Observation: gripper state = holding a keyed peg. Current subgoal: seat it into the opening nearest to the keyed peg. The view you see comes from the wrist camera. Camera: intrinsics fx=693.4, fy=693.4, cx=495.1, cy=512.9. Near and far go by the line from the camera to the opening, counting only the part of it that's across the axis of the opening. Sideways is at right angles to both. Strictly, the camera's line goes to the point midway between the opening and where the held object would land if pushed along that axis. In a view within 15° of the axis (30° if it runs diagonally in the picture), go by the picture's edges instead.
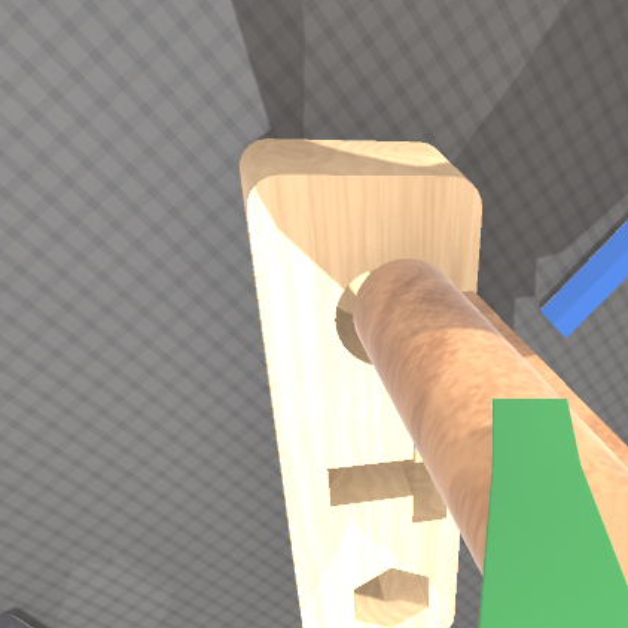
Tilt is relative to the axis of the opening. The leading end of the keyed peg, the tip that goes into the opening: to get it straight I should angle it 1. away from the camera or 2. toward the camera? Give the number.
2
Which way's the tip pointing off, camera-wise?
Away from the camera.
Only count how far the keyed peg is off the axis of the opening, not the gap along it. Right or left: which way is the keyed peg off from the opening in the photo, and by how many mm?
Right, 6.2 mm
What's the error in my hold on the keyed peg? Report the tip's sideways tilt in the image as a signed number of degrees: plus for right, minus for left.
-3.0°
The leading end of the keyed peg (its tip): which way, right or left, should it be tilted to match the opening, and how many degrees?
Right, 3.0°
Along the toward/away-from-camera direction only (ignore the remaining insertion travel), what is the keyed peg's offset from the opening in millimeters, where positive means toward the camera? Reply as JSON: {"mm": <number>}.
{"mm": 2.6}
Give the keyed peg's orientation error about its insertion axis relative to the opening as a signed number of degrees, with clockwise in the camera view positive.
-4.4°
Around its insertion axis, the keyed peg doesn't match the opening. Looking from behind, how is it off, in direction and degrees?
Counter-clockwise by 4.4°
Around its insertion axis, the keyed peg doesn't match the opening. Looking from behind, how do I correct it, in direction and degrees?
Clockwise by 4.4°
